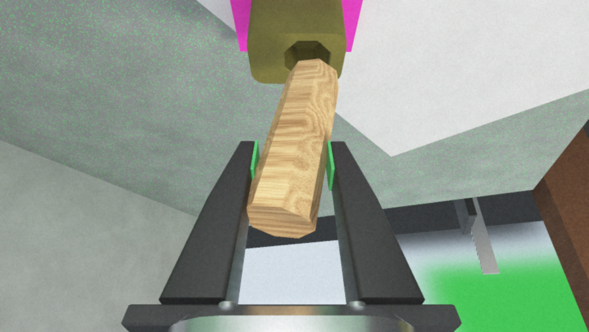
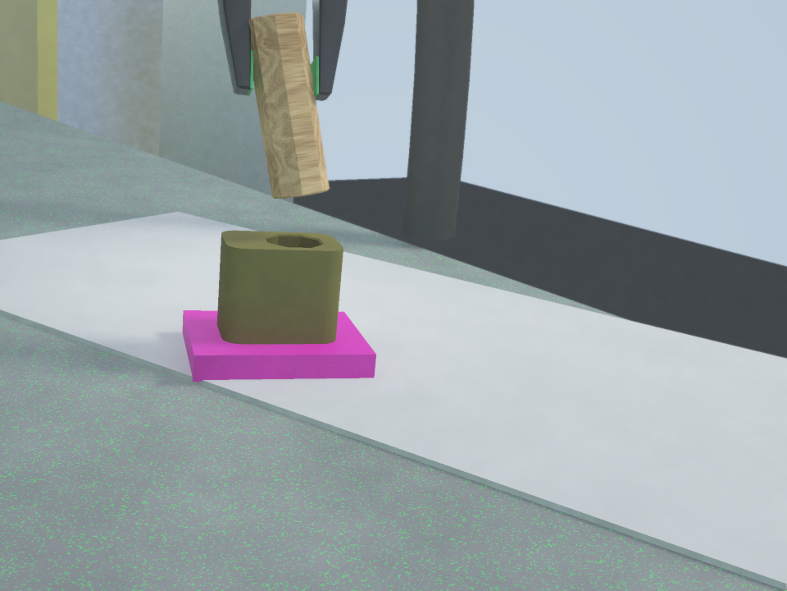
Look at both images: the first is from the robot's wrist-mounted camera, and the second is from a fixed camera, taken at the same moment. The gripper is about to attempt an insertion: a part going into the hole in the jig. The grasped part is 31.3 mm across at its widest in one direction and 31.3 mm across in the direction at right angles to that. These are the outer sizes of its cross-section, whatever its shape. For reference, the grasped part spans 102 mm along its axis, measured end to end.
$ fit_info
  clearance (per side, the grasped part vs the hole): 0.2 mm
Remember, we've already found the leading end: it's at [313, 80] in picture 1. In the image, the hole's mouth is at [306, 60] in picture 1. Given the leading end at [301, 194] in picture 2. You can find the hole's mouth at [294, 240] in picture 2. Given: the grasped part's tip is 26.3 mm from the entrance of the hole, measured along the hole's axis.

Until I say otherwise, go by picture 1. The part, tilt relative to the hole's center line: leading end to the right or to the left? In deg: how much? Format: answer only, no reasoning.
11° right
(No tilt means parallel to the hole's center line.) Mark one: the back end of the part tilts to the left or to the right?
left
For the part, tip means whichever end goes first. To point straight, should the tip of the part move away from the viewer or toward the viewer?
toward
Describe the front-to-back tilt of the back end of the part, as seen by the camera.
Leaning toward the camera
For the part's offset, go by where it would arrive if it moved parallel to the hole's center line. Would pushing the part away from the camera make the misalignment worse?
No
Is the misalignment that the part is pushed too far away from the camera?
No
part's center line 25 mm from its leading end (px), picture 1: [307, 106]
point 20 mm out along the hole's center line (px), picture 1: [307, 81]
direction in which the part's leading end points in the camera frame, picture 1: [0.20, -0.79, 0.58]
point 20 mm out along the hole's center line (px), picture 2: [296, 207]
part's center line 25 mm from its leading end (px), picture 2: [294, 151]
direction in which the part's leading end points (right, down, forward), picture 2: [0.14, 0.97, 0.18]
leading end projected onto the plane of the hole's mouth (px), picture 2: [298, 237]
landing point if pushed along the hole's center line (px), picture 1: [312, 51]
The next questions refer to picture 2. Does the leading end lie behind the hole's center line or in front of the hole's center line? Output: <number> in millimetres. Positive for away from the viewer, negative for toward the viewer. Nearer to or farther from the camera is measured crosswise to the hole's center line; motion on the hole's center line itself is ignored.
8.2
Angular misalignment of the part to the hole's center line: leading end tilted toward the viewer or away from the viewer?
toward
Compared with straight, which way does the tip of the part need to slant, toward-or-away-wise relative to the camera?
Away from the camera
